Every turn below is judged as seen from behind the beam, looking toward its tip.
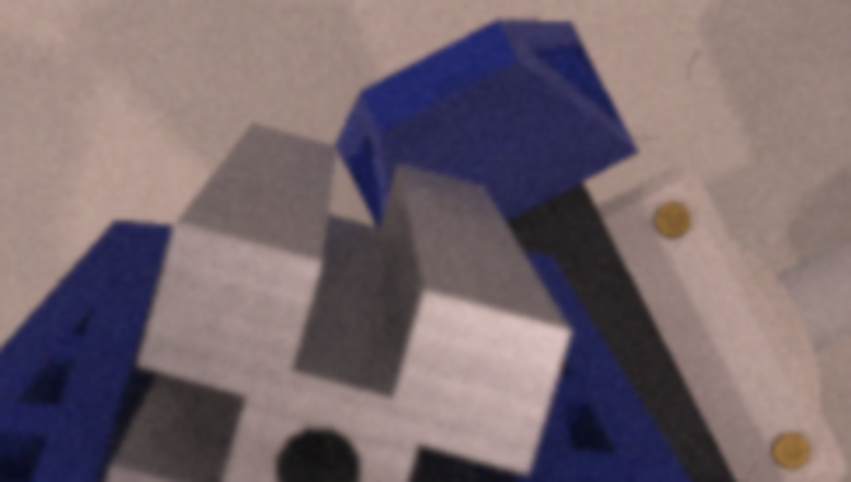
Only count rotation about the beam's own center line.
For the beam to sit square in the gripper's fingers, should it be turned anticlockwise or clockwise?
anticlockwise

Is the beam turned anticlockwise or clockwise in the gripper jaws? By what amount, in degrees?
11° clockwise
